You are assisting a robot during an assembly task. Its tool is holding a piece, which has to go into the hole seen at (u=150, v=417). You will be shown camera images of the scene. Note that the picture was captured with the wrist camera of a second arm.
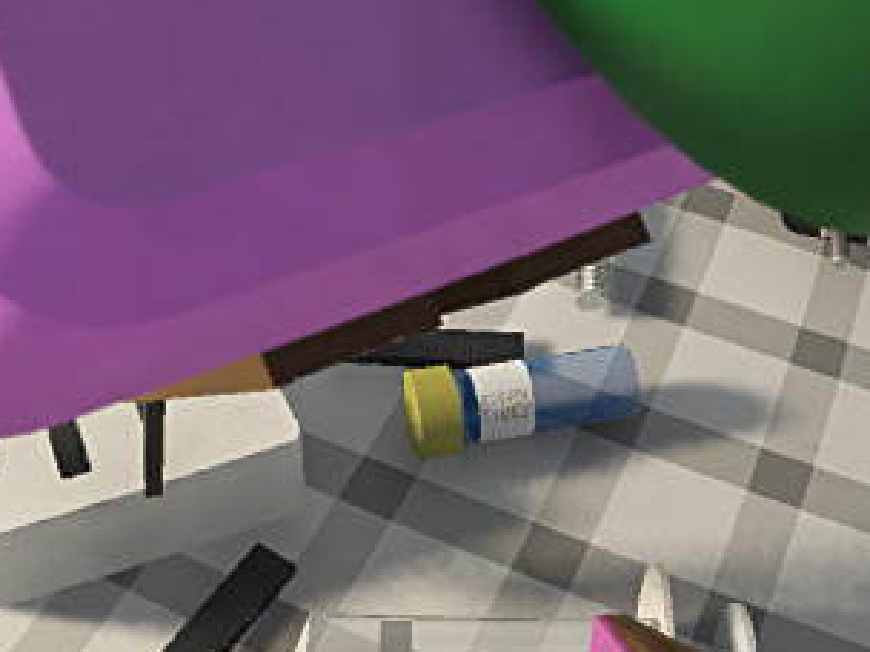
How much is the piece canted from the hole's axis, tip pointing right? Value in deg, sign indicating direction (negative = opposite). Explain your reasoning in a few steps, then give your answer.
Tip at x=152, y=476
20 mm back along its center line: x=153, y=409
If it were straight, that would be at x=139, y=413
The difference has a component of 15.1 px right
At about 5.42 px/mm, that's 15.1 / 5.42 = 2.8 mm
Its rear end leans asin(2.8 / 20) = 8° that way, so its tip points left
Final answer: -8

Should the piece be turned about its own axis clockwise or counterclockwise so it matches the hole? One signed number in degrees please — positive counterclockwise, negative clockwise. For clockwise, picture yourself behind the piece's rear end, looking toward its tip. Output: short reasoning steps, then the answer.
Across its tip, its midline runs from x=143, y=476 to x=161, y=475
Matched to the hole, that would run from x=143, y=478 to x=161, y=474
So it's rolled about 14° clockwise
Final answer: 14

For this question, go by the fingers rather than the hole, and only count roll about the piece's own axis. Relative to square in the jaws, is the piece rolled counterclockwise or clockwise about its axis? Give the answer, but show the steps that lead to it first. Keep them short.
Across its tip, its midline runs from x=143, y=476 to x=161, y=475
Square in the fingers, that would run from x=144, y=479 to x=160, y=472
So it's rolled about 23° clockwise
Final answer: Clockwise

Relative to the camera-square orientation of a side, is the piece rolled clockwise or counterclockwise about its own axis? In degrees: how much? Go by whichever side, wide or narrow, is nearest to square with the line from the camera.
Counterclockwise, 3°

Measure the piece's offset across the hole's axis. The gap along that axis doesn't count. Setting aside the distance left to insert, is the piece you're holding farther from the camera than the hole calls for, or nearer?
Nearer

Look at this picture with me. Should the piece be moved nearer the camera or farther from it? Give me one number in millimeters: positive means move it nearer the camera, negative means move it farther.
-18.5 mm

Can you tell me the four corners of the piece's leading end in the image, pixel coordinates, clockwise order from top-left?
x=142, y=456, x=160, y=455, x=163, y=496, x=144, y=497

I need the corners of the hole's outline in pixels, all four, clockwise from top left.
x=134, y=401, x=152, y=396, x=167, y=433, x=148, y=439

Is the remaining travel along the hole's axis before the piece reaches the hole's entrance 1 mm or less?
No

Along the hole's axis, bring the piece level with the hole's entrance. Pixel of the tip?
x=155, y=489
